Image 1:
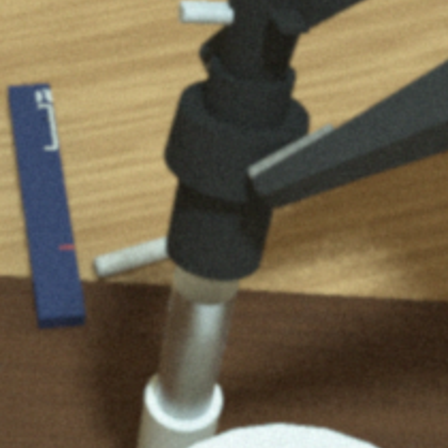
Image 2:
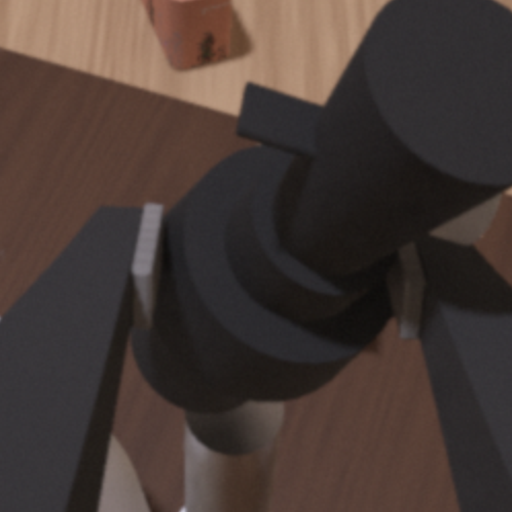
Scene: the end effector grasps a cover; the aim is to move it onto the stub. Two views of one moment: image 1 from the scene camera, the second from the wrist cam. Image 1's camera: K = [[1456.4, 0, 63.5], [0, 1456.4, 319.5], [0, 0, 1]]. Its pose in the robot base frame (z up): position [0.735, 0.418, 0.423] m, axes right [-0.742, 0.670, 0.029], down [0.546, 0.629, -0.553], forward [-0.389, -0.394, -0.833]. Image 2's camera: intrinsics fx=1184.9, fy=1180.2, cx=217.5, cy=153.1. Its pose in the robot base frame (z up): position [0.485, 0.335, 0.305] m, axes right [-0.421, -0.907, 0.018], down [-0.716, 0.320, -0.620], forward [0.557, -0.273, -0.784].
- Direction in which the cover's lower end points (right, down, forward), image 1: [-0.12, 0.80, 0.59]
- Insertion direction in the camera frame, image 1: [-0.03, 0.55, 0.83]
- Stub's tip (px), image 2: [233, 409]
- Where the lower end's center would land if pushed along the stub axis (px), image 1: [204, 297]
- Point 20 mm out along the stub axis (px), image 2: [237, 349]
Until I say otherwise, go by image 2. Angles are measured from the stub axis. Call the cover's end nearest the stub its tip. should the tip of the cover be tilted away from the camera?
no
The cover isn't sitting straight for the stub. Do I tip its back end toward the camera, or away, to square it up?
Away
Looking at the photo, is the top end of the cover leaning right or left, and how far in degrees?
Right, 18°
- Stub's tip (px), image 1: [206, 278]
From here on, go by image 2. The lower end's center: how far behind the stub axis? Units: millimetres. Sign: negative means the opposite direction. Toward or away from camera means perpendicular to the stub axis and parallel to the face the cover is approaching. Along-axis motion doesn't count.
+2
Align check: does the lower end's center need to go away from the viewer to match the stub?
No
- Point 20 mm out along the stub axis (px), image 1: [215, 230]
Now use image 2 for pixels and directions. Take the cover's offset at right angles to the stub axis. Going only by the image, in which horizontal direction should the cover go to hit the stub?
Rightward
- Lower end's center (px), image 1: [212, 253]
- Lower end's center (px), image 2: [202, 339]
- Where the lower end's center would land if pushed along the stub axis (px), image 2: [202, 394]
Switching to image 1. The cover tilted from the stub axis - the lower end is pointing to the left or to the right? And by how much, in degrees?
1° left
